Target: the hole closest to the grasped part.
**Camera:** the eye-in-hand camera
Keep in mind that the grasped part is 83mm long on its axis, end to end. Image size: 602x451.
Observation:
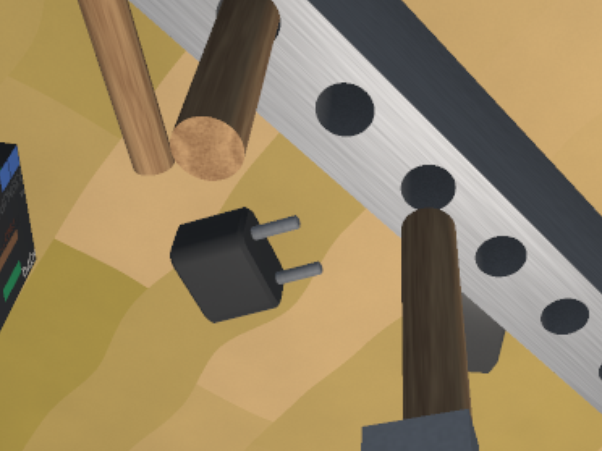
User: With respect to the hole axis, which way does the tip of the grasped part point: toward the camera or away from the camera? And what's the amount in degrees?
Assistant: Toward, 1°
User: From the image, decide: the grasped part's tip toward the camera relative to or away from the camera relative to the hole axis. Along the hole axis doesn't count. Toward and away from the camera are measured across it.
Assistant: Toward
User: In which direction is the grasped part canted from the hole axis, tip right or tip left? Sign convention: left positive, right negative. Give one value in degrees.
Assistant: 0
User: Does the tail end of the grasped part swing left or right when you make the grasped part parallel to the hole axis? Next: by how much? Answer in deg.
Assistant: 0°
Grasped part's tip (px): (428, 230)
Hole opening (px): (428, 188)
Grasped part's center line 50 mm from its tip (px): (436, 395)
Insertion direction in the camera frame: [-0.02, -0.68, 0.73]
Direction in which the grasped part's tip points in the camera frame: [-0.03, -0.69, 0.72]
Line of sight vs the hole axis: 33°
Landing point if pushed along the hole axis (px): (426, 176)
